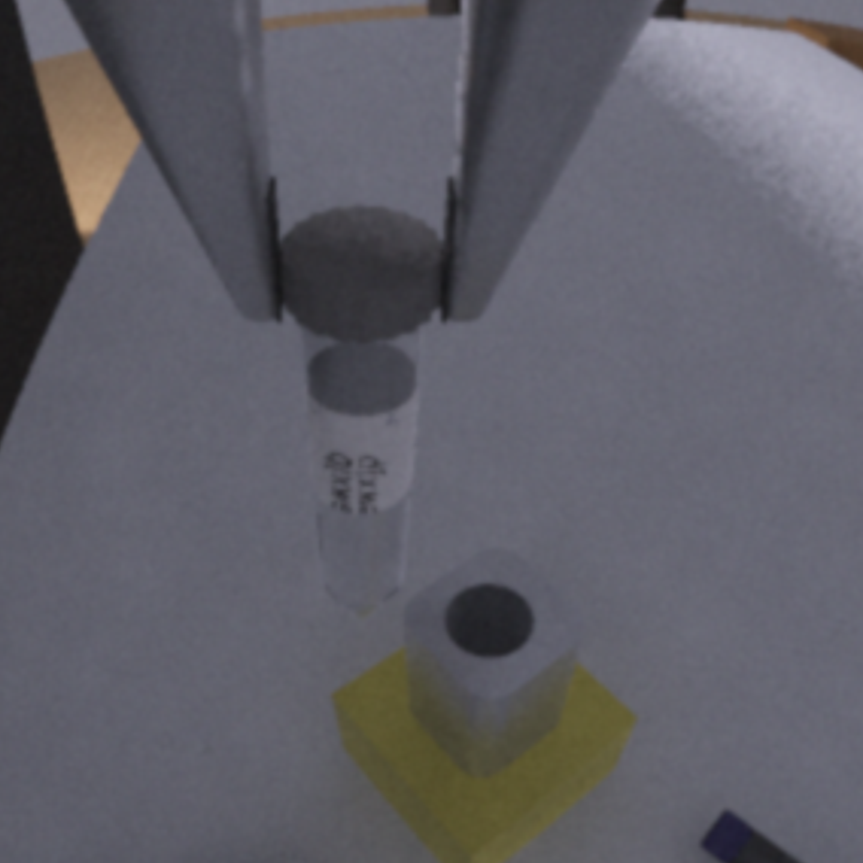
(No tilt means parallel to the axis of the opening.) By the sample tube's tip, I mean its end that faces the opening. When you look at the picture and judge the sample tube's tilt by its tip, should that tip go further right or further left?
The tip should go further right.

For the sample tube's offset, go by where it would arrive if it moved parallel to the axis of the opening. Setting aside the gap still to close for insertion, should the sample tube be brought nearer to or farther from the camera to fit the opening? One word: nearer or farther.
farther

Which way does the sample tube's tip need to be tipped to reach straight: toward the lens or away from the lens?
Toward the lens, by 4°.

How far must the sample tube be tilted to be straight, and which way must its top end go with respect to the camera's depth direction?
4 degrees, top end away from the camera

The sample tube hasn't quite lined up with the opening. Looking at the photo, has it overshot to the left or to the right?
It has overshot to the left.
